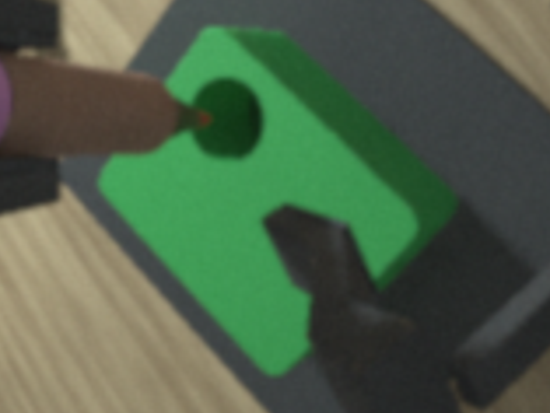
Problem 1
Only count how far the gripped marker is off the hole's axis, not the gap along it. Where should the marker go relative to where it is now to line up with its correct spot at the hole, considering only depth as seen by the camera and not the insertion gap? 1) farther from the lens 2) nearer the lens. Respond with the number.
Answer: 1
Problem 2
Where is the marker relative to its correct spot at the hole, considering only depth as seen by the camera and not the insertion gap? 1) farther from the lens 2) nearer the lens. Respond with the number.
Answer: 2
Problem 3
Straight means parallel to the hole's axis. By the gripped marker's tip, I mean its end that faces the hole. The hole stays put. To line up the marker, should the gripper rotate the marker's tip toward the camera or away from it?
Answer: Rotate the tip 9° toward the camera.
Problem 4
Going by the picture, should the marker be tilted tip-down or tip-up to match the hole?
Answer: tip-up
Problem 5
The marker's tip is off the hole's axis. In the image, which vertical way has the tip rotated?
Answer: Down
